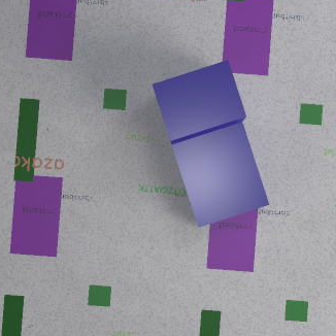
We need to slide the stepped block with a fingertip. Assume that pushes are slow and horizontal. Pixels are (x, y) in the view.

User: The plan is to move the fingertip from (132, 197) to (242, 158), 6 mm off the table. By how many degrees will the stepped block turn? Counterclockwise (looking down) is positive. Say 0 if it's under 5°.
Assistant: 51
